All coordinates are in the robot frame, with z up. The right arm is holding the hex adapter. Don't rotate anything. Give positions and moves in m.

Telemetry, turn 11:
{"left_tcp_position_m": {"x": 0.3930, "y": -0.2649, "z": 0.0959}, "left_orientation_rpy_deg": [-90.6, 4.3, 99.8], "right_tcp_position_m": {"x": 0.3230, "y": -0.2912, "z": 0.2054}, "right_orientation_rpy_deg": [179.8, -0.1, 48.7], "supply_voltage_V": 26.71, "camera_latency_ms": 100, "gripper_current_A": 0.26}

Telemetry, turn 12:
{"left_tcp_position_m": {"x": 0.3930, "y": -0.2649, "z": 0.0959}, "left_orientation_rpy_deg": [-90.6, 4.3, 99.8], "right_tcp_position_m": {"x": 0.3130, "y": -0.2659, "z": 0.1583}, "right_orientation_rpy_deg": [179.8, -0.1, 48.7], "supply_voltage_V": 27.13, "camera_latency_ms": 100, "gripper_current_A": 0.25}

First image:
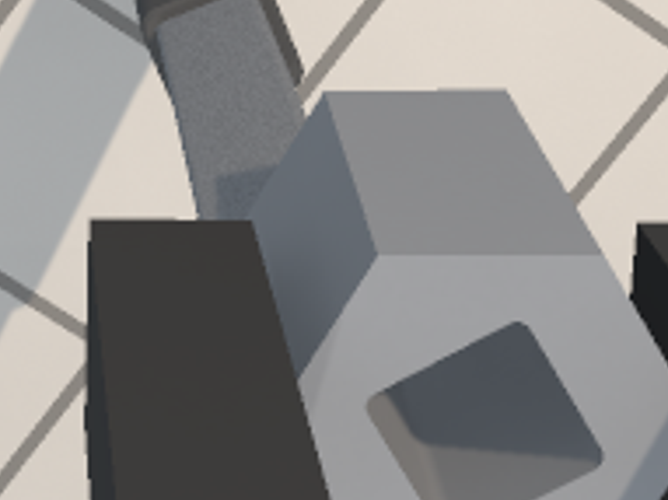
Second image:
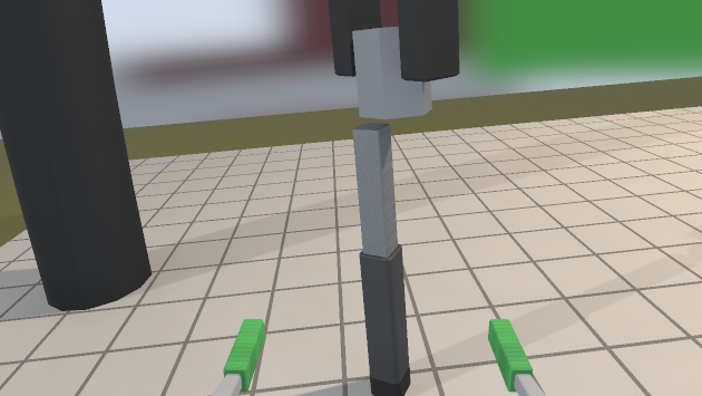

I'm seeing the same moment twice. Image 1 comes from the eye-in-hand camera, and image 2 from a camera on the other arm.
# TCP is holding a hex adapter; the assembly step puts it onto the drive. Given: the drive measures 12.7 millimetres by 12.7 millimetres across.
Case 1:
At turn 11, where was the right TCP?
{"x": 0.3230, "y": -0.2912, "z": 0.2054}
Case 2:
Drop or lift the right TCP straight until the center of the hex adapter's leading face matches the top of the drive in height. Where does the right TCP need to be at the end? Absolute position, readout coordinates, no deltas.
{"x": 0.3130, "y": -0.2659, "z": 0.1527}
